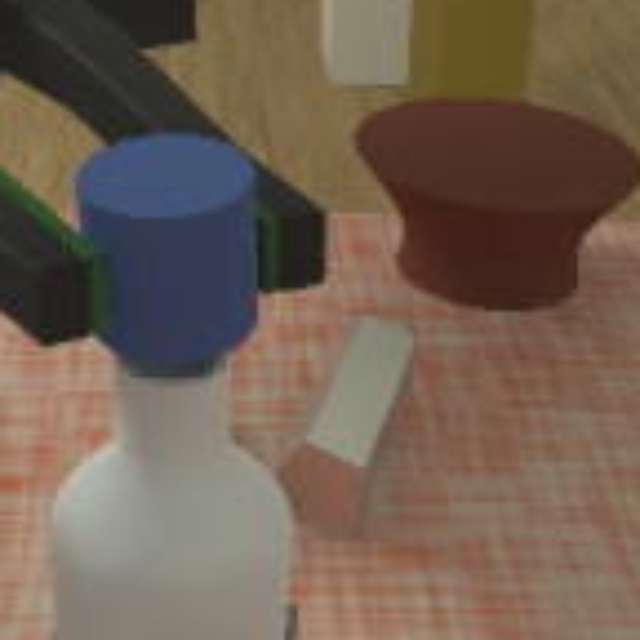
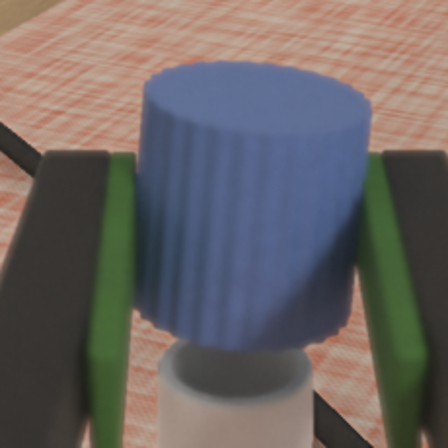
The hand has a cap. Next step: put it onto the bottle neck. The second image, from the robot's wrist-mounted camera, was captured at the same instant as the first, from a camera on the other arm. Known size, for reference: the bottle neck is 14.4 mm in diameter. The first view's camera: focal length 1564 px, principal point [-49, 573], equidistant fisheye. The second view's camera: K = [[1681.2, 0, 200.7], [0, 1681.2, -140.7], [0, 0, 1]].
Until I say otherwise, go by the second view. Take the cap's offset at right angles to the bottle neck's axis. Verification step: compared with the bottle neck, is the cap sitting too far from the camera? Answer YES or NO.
YES
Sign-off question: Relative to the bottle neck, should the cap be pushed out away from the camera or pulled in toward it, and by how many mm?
In toward the camera, 1.0 mm
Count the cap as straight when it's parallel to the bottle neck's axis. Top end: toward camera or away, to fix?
toward
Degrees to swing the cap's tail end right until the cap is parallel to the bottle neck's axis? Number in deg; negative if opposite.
-4.6
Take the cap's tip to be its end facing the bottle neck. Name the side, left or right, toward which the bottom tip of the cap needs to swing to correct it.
right
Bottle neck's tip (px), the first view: [172, 354]
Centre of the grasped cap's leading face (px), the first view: [174, 316]
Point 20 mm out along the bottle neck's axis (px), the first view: [172, 208]
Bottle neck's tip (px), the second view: [235, 364]
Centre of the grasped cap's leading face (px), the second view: [239, 299]
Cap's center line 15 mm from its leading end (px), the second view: [253, 145]
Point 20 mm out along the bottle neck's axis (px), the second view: [236, 162]
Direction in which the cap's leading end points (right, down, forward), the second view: [-0.08, 0.98, 0.18]
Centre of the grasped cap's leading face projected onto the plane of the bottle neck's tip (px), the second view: [238, 358]
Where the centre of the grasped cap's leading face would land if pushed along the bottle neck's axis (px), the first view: [174, 359]
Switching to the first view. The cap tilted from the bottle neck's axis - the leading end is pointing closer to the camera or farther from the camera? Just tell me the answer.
Farther
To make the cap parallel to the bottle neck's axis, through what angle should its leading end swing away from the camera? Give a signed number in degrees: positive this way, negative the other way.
-4.8
